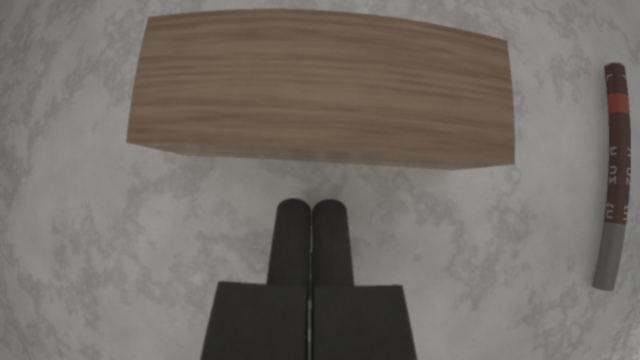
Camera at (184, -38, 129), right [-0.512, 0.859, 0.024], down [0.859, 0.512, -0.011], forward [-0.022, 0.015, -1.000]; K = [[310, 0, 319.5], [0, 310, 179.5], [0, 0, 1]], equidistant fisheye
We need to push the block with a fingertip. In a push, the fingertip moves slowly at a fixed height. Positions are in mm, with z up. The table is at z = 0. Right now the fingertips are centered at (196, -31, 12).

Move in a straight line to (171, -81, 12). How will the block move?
It slides, and turns clockwise by about 25° (seen from above).

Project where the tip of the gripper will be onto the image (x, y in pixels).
(236, 98)

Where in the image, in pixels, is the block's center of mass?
(324, 97)

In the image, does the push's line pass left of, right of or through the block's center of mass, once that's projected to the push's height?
Left of it
